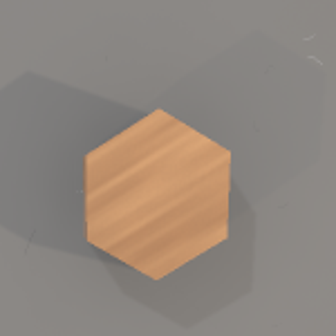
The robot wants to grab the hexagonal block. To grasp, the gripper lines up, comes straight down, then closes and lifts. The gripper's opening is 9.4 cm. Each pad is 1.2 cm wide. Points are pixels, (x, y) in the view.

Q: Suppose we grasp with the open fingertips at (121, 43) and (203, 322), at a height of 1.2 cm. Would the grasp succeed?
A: Yes
